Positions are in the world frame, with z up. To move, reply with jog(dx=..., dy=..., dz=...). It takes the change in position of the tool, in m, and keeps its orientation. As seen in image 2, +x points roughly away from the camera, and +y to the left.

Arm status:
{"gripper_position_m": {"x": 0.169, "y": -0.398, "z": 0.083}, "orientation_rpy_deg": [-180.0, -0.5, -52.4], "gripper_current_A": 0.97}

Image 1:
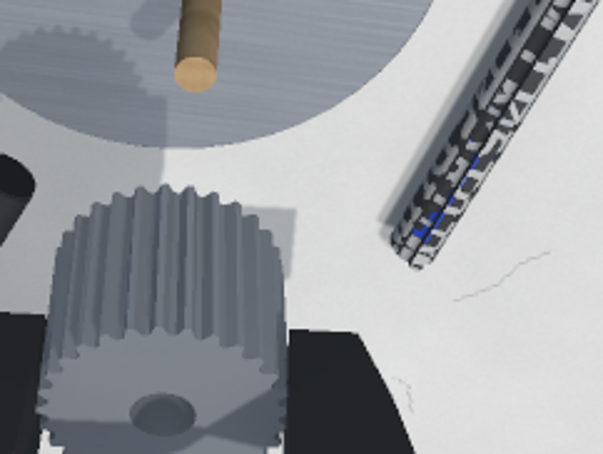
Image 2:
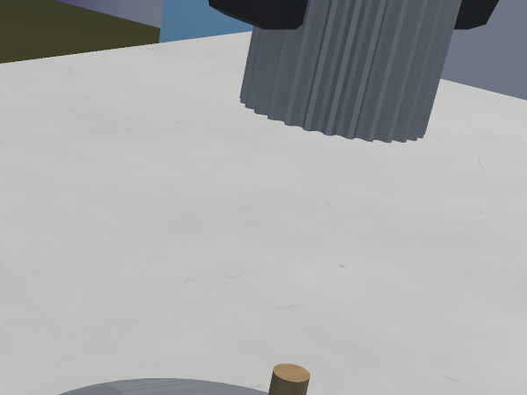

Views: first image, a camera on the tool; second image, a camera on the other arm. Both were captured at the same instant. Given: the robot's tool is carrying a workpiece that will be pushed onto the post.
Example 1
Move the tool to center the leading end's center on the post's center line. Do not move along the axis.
jog(dx=-0.001, dy=-0.002, dz=0.000)
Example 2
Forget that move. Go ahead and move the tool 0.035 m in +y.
jog(dx=0.000, dy=0.035, dz=0.000)
